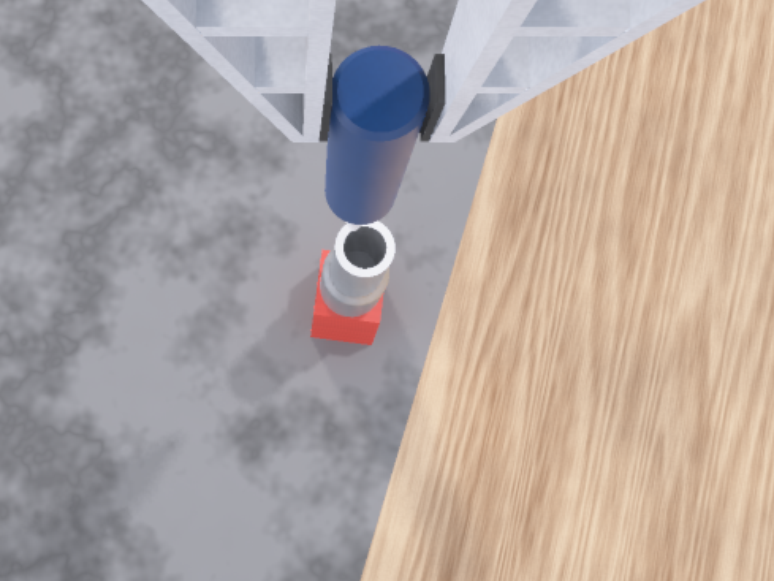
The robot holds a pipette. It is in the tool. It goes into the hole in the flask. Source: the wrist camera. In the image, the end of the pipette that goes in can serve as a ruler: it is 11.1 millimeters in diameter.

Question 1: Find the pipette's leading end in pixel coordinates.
[353, 226]
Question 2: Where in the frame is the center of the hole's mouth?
[364, 247]
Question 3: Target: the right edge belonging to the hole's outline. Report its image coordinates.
[386, 247]
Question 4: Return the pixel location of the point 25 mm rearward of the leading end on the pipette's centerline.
[358, 202]
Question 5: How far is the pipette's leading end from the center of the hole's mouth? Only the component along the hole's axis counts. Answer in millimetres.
Unclear from nearly end-on: about 21 to 51 mm. A side view would help.
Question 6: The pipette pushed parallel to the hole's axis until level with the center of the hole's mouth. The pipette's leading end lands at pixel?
[343, 262]
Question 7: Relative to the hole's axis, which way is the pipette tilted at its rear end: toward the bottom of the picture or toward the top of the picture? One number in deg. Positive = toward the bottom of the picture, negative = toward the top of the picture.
1
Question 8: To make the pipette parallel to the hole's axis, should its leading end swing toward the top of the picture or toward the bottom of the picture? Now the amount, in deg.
1° down
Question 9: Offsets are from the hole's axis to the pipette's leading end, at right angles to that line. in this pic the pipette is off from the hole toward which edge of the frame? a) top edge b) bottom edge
b
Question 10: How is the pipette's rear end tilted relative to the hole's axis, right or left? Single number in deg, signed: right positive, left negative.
-1
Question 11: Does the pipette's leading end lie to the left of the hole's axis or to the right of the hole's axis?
left
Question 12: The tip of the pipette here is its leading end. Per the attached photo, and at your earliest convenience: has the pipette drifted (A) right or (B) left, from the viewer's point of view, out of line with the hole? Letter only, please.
B
